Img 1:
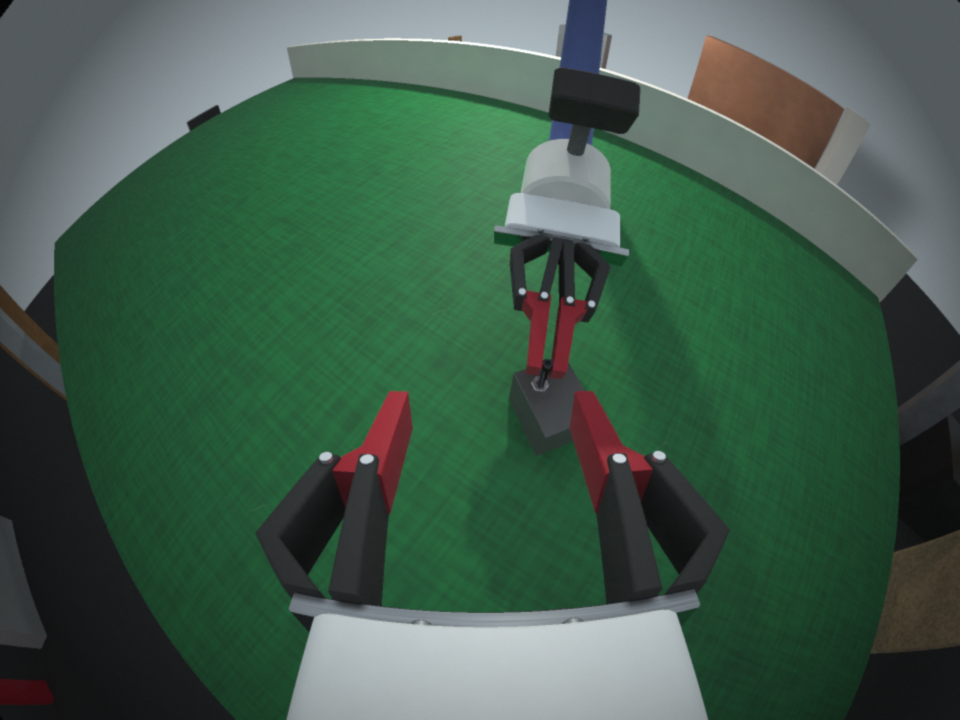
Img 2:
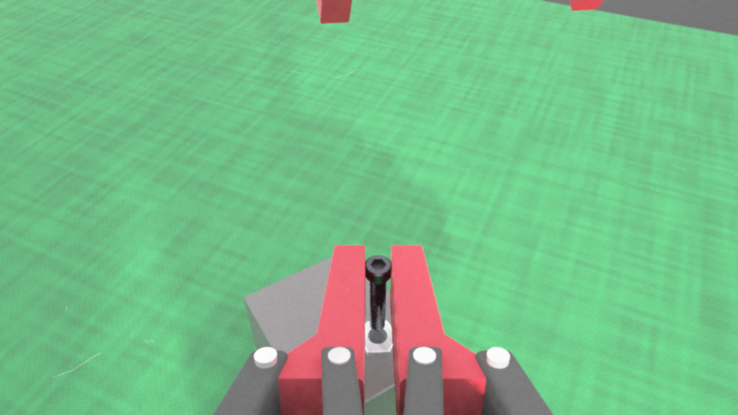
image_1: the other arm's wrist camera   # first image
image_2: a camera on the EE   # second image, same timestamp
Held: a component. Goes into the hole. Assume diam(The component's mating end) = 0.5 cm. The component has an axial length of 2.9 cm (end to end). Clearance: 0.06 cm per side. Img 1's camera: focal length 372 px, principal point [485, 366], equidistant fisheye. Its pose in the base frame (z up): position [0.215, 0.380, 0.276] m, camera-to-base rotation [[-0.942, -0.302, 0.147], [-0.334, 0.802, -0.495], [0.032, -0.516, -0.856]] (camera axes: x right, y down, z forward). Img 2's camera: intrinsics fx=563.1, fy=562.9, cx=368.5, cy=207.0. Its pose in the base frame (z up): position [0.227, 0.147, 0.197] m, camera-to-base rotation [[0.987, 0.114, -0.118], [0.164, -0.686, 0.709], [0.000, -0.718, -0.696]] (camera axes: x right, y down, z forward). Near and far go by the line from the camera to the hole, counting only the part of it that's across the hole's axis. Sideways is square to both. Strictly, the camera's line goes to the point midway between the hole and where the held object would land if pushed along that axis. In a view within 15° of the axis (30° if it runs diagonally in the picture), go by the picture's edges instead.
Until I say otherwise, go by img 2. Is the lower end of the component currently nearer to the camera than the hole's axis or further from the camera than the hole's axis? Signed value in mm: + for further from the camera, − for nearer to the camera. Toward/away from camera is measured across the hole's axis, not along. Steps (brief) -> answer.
Img 2: tip at [377, 324], hole at [377, 335]
Img 1: tip at [540, 385], hole at [540, 383]
Let g be the gap along the axis, d the offset away from img 2's camera, and s the offset to the right in img 2
s ≈ -0.2 mm
In img 2 it looks 3.2 mm out along the axis: 0.55 g + 0.84 d = 3.2
In img 1 it looks -1.3 mm out along the axis: 0.5 g - 0.85 d - 0.13 s = -1.3
Solving: g = 1.8 mm, d = 2.6 mm
So: 2.6
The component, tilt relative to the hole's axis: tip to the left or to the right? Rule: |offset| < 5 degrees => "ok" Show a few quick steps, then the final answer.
Tip at [377, 324]
20 mm back along its center line: [378, 285]
If it were straight, that would be at [378, 285]
The difference has a component of 0.0 px to the right
At about 3.44 px/mm, that's 0.0 / 3.44 = 0.0 mm
Its upper end leans asin(0.0 / 20) = 0° that way
So: ok
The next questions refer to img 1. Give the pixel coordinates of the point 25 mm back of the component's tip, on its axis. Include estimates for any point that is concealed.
[546, 367]
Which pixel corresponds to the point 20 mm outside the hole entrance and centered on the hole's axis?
[545, 369]
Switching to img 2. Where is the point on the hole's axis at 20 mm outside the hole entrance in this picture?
[378, 296]
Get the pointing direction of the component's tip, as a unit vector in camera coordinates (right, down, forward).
[0.00, 0.72, 0.70]
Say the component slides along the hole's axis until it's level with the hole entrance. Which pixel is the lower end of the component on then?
[377, 328]
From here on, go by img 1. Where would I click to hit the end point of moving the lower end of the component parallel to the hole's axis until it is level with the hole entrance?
[540, 386]
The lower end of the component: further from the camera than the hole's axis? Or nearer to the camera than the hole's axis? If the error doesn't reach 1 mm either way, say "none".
Nearer
